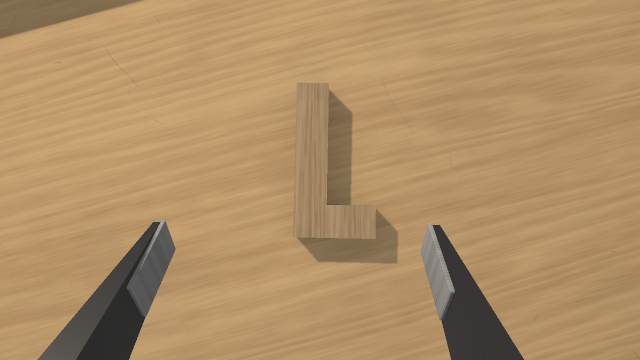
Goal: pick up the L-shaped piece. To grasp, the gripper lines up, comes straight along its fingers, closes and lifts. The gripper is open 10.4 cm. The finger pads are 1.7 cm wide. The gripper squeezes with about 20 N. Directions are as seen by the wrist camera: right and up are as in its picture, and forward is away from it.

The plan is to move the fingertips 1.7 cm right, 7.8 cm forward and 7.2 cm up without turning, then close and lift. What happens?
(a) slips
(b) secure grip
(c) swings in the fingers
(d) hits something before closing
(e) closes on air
b

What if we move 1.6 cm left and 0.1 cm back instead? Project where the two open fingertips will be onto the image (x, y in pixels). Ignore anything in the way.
[130, 235] and [384, 238]

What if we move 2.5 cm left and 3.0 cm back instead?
[54, 249] and [374, 252]
